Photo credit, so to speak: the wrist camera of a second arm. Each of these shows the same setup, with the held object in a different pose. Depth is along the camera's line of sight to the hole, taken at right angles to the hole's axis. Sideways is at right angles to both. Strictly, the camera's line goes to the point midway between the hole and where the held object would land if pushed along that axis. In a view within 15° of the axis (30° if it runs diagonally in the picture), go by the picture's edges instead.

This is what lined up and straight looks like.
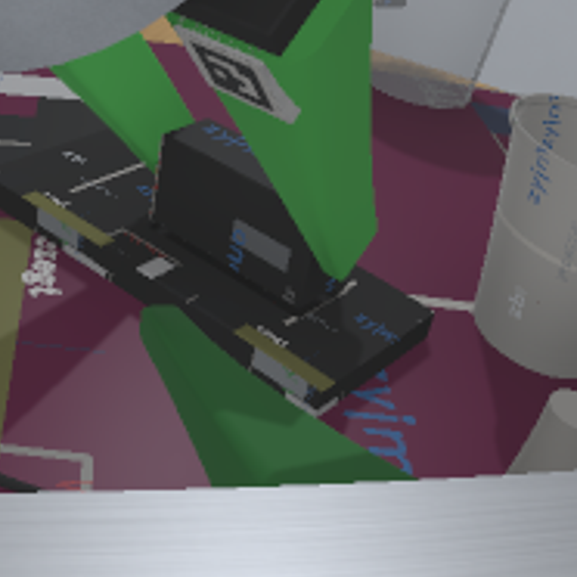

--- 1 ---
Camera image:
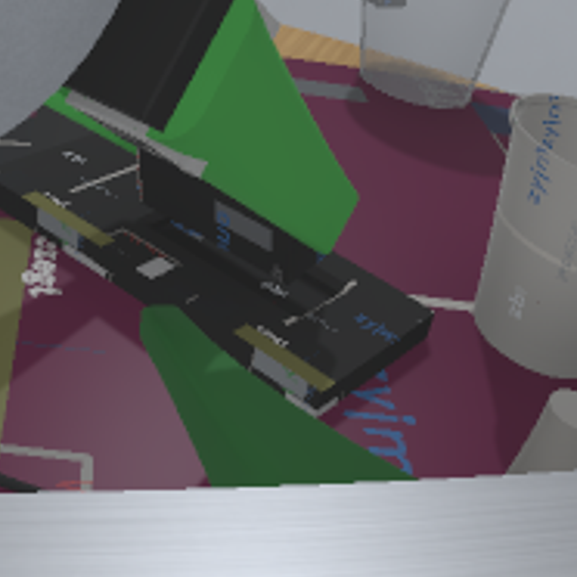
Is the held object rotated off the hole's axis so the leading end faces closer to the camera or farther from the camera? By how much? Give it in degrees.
farther, 9°
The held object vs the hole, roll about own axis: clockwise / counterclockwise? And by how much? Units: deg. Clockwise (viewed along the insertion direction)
0°
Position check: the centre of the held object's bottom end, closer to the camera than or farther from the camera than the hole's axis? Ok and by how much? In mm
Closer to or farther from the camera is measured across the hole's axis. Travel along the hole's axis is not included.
farther, 2 mm

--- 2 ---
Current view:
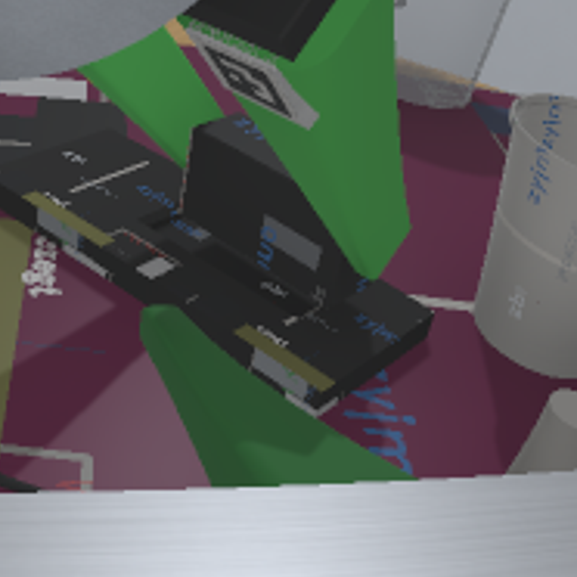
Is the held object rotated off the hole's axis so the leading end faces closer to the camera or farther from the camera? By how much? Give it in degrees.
0°
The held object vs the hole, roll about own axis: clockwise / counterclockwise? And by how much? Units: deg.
clockwise, 2°
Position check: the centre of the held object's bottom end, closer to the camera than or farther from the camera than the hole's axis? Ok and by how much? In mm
closer, 4 mm

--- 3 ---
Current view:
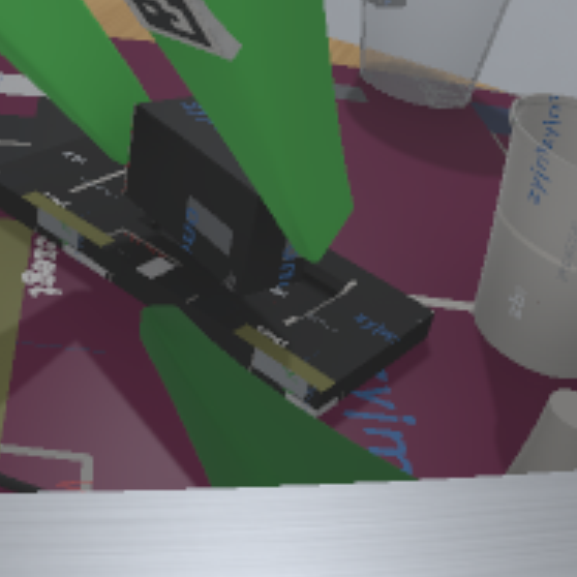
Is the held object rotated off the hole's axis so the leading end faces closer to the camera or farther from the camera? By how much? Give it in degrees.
closer, 1°
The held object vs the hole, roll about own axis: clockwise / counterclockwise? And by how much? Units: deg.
clockwise, 14°
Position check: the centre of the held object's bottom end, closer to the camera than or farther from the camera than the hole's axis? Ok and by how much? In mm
closer, 13 mm
